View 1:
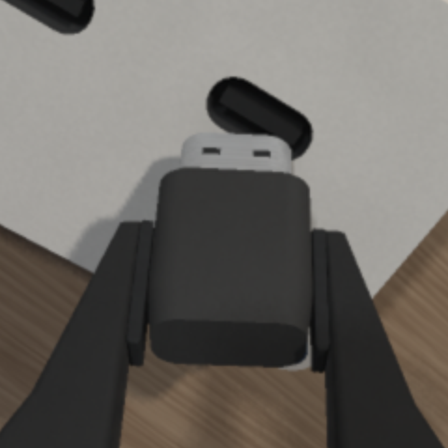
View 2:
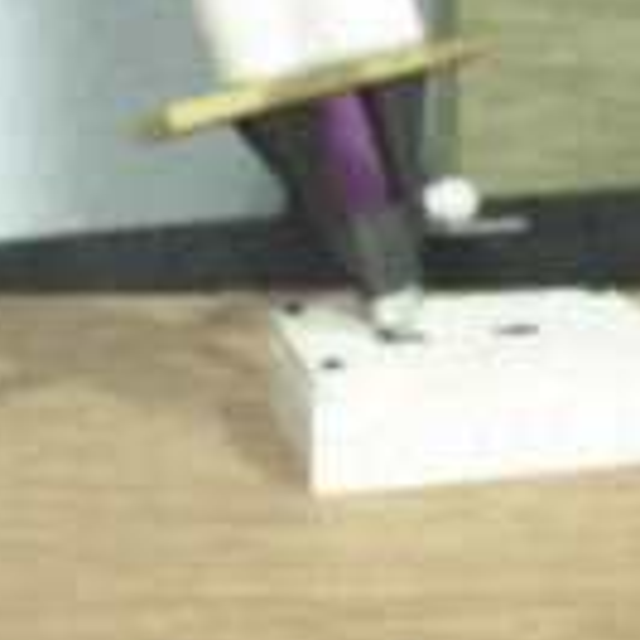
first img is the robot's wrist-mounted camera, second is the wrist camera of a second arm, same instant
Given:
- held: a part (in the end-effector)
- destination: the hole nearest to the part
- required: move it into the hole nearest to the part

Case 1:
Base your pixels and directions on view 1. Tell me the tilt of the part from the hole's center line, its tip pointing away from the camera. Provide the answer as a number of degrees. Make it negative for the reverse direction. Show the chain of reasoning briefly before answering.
If it were straight, the part would be seen about 28° from end-on
It's seen about 44° from end-on
Its back end leans 44 - 28 = 16° farther from the camera, so its tip points closer to the camera
Final answer: -16
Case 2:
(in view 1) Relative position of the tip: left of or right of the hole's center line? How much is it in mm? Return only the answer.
1.6 mm left
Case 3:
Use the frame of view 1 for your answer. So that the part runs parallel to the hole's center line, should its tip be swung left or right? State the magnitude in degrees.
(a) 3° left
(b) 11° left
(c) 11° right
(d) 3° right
c
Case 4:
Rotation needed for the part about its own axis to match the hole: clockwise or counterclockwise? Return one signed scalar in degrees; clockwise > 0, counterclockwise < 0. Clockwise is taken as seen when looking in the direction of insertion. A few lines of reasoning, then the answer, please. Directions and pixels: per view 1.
Across its tip, its midline runs from [181, 150] to [291, 156]
Matched to the hole, that would run from [186, 133] to [284, 172]
So it's rolled about 26° counterclockwise
Final answer: 26
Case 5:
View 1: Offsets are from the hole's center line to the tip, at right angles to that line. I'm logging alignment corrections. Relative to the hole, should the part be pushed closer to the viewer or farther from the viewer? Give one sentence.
It should be pushed closer to the viewer.
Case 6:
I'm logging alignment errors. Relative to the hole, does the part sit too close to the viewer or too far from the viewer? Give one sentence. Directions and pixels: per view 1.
It sits too far from the viewer.
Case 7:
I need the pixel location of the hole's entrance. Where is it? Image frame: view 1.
[259, 120]
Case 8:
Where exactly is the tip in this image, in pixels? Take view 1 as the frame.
[236, 153]
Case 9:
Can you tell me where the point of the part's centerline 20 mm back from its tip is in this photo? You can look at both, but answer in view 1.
[231, 269]
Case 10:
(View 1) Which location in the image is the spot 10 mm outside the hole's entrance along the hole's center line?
[249, 153]
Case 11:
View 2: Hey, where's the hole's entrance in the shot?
[402, 338]
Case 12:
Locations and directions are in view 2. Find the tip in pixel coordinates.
[400, 319]
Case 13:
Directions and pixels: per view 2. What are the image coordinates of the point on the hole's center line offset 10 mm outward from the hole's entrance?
[402, 302]
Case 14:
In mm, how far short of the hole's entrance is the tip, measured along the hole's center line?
4.0 mm
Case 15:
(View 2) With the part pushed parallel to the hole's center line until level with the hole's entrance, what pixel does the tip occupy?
[400, 333]
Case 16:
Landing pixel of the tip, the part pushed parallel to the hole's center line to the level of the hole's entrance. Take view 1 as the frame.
[240, 140]
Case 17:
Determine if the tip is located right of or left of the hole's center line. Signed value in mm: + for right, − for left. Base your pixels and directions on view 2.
-0.4
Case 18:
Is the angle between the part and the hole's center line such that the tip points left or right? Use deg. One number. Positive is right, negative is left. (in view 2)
17
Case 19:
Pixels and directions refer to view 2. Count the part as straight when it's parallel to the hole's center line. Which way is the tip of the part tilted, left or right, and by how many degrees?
Right, 17 degrees
